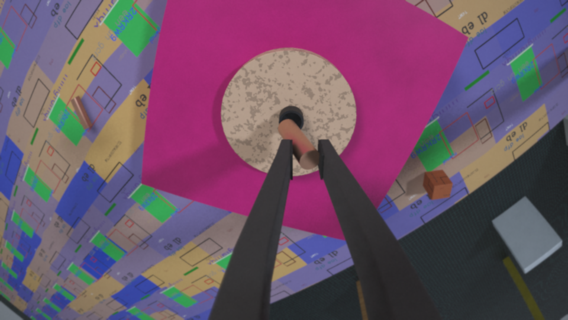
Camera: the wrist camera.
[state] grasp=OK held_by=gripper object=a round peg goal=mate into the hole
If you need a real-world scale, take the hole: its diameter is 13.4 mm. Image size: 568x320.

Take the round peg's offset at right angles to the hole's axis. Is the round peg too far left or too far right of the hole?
left

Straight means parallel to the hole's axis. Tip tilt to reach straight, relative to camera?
3° away from the camera.

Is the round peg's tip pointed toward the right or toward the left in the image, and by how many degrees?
Toward the left, 19°
